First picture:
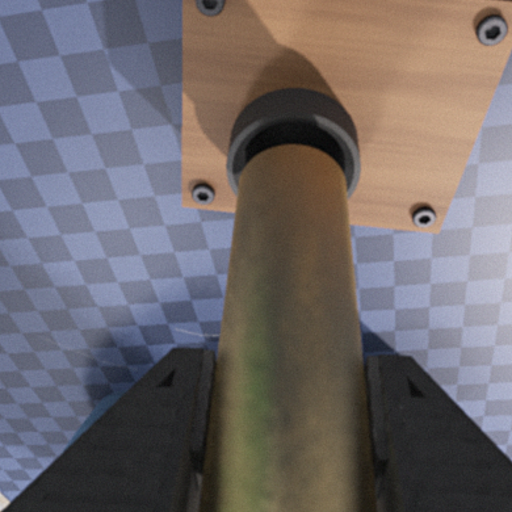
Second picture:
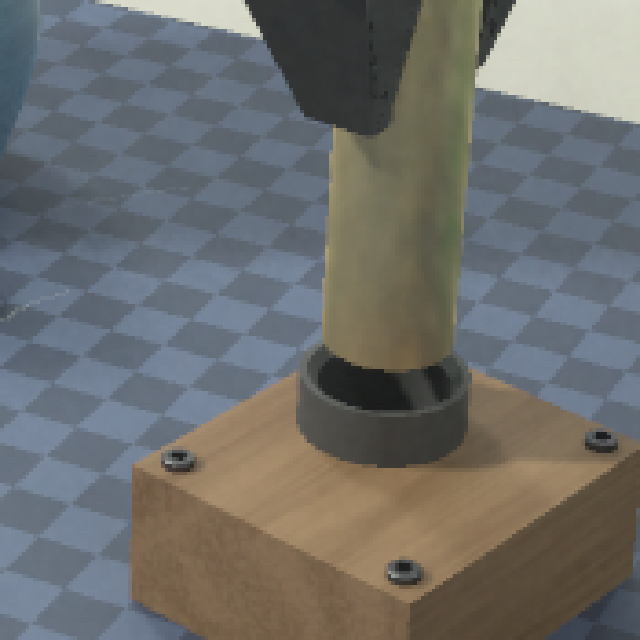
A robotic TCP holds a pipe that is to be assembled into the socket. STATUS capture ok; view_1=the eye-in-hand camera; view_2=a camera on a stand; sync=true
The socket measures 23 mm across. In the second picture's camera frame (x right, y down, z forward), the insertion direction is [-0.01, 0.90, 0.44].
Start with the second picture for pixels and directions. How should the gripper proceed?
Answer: It's lined up and straight, so slide it straight in.
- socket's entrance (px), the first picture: (292, 171)
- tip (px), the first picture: (292, 190)
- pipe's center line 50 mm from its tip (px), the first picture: (289, 391)
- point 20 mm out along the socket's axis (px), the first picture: (291, 231)
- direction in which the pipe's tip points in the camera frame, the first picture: [0.06, -0.67, 0.74]
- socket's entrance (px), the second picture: (384, 371)
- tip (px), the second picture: (387, 336)
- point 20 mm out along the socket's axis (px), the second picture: (391, 269)
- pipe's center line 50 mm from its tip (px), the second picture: (406, 71)
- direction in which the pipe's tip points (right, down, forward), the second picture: [-0.01, 0.89, 0.45]
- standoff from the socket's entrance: 0.69 cm
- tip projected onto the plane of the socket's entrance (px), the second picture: (385, 371)
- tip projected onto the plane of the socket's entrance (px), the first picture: (292, 171)
